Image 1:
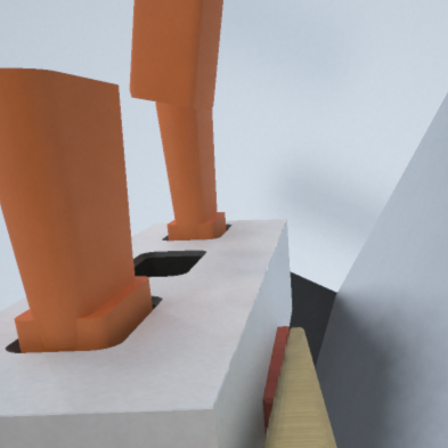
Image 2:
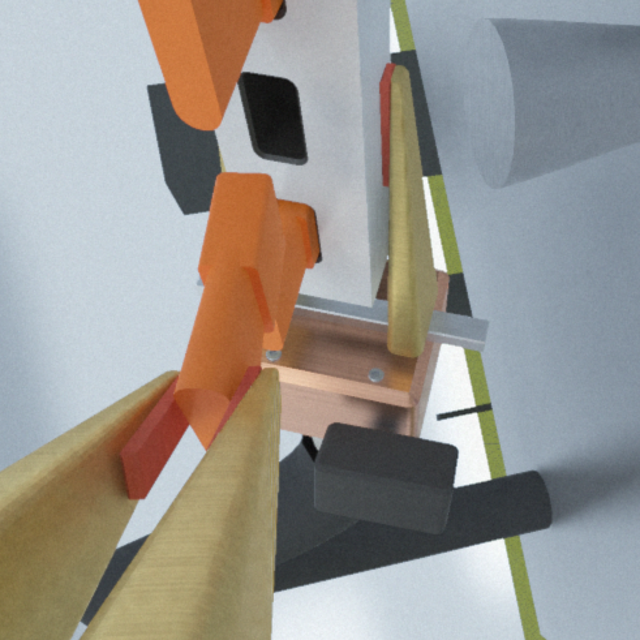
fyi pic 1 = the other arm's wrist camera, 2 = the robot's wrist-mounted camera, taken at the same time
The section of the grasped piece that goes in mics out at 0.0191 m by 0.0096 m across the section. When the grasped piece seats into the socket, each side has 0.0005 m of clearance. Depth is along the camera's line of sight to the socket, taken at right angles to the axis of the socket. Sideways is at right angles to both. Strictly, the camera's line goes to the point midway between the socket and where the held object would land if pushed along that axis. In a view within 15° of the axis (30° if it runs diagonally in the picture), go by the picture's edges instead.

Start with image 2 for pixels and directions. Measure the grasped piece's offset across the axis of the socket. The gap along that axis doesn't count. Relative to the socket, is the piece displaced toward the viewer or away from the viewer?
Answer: Toward the viewer

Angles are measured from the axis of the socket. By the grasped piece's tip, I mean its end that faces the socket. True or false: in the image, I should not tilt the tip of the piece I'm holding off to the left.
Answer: True

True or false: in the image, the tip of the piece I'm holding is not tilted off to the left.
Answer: False

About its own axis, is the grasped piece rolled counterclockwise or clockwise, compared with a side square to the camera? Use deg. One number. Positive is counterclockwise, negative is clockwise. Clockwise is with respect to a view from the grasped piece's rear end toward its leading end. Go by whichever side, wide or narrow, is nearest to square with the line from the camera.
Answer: 17

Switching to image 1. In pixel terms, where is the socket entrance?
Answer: x=162, y=262

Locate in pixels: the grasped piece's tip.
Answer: x=174, y=104

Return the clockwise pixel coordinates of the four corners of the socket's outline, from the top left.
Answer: x=111, y=277, x=146, y=252, x=203, y=250, x=180, y=275

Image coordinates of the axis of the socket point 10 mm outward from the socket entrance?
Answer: x=154, y=203

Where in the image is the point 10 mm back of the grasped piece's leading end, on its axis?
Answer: x=179, y=36

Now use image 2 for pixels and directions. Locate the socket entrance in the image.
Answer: x=274, y=121

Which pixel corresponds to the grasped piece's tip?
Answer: x=253, y=209

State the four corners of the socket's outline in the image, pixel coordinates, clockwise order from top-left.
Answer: x=239, y=74, x=293, y=82, x=305, y=163, x=257, y=155

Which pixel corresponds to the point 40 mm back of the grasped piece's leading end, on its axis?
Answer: x=220, y=404

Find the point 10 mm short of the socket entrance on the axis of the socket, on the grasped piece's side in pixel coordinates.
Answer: x=258, y=156

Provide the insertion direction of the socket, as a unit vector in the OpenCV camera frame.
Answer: [0.22, -0.86, 0.46]

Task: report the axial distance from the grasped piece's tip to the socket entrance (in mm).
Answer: 25 mm

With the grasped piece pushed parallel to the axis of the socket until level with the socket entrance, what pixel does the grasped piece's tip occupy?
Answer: x=294, y=116

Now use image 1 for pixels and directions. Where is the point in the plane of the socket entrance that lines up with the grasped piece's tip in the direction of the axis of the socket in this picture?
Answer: x=191, y=259

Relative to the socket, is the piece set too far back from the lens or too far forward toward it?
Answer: Too far back from the lens, 1 mm.

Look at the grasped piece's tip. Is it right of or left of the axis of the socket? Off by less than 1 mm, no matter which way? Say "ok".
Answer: right

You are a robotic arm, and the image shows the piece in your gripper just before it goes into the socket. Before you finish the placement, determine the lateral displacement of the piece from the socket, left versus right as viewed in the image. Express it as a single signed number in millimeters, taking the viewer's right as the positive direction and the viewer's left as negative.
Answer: +5 mm
